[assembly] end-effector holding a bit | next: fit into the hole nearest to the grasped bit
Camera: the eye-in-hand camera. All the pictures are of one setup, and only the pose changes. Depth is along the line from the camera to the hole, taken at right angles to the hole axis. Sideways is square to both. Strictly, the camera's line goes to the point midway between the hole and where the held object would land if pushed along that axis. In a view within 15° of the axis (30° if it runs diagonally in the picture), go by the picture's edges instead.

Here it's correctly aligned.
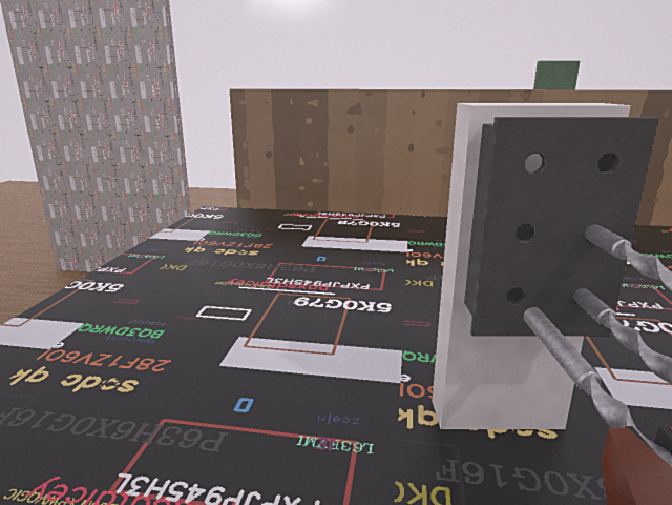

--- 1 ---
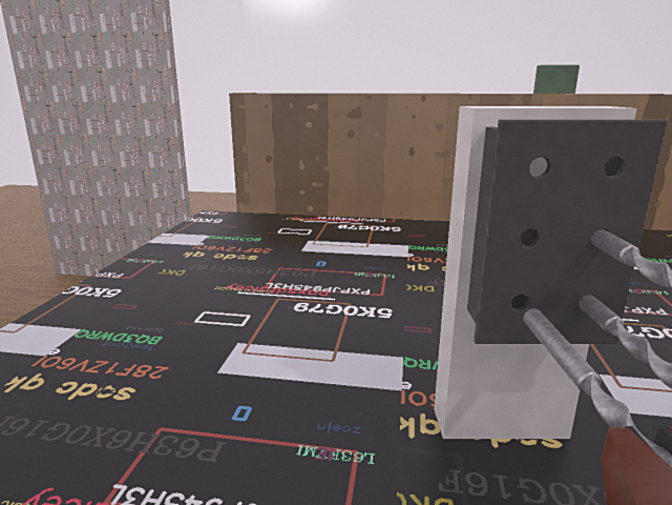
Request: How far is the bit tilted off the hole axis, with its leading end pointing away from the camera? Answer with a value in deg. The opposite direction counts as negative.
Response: 0
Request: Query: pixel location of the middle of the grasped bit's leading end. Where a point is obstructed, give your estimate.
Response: [531, 316]
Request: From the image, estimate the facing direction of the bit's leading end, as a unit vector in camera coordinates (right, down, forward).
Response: [0.00, -0.33, 0.94]

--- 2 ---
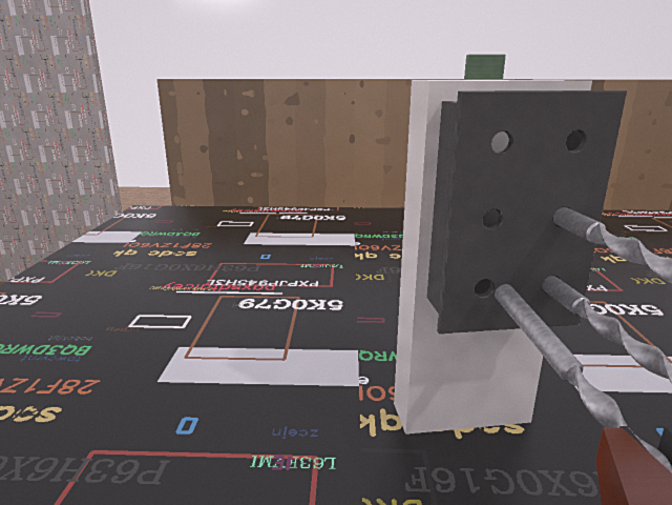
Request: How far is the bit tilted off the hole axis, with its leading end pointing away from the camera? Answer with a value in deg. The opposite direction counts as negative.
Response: -7
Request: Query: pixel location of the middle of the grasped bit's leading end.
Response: [502, 291]
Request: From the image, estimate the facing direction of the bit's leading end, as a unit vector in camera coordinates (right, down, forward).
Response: [-0.16, -0.48, 0.86]

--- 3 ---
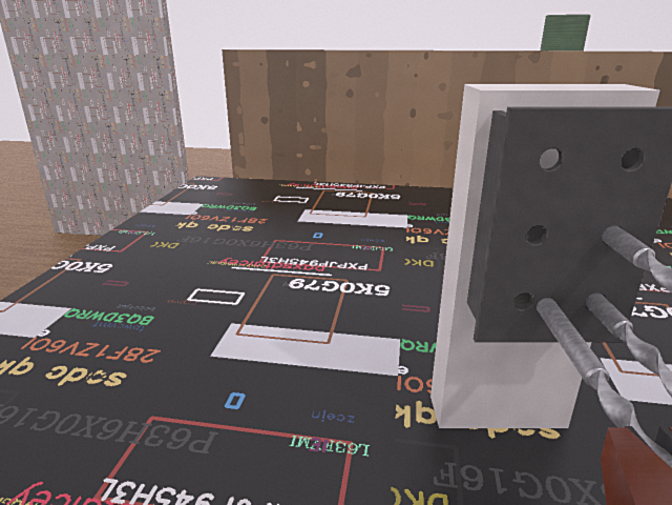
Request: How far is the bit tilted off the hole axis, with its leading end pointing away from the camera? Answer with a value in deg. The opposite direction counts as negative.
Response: 3
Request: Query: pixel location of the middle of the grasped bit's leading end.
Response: [545, 305]
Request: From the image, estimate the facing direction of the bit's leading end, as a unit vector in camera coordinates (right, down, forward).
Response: [0.06, -0.39, 0.92]

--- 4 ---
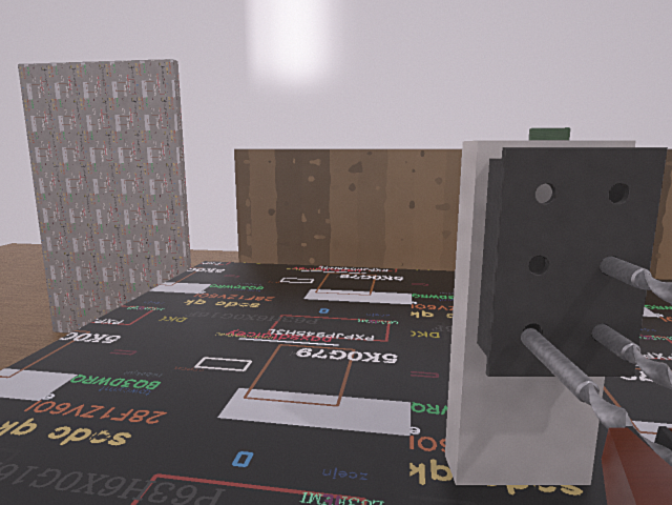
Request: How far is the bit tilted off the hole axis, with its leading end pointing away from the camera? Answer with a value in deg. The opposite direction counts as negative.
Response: 0
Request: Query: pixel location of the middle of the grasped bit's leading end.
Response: [529, 336]
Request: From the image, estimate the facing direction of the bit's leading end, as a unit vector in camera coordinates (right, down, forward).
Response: [0.00, -0.21, 0.98]

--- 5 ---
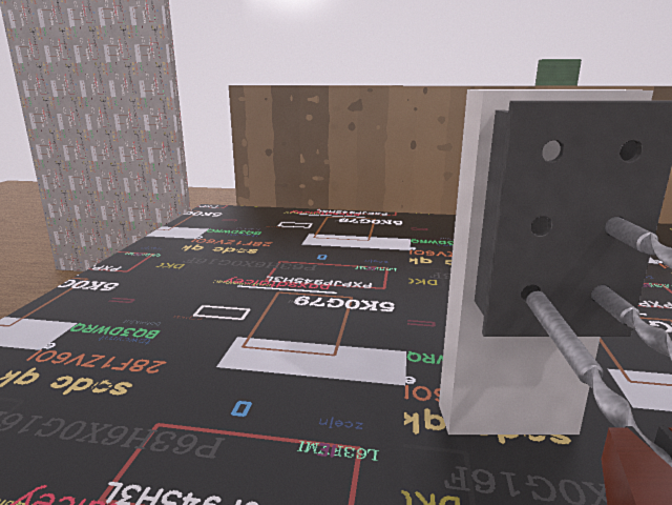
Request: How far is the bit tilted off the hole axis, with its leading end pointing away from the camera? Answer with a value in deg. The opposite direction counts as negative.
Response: -4
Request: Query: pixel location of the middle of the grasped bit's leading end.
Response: [535, 298]
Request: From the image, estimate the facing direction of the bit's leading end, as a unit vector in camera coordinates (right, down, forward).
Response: [0.00, -0.43, 0.90]

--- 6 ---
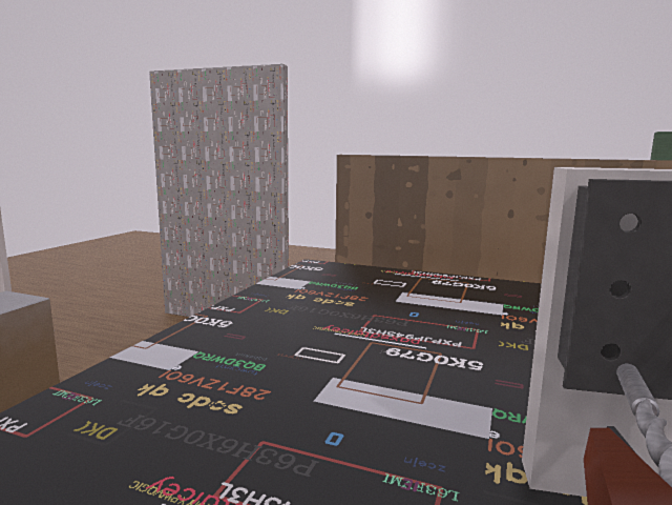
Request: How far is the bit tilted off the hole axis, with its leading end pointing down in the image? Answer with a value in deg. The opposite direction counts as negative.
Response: 9
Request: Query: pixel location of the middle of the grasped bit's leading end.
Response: [627, 372]
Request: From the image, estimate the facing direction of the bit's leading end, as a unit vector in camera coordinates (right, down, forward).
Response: [0.43, -0.03, 0.90]
